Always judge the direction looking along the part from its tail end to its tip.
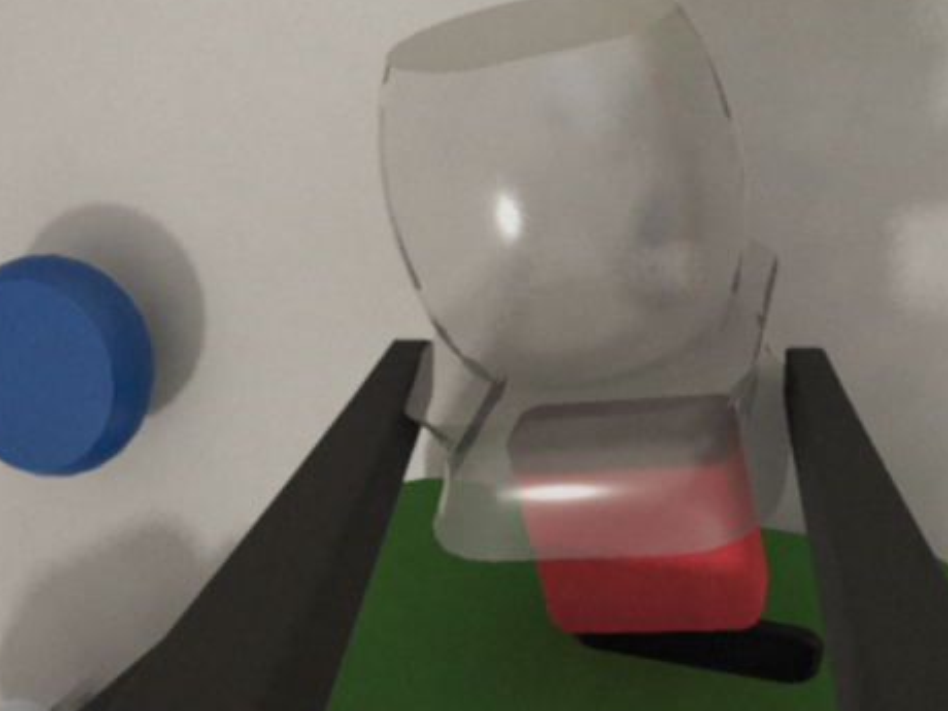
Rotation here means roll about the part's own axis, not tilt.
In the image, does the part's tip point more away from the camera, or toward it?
away

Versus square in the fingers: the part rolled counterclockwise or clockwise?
clockwise
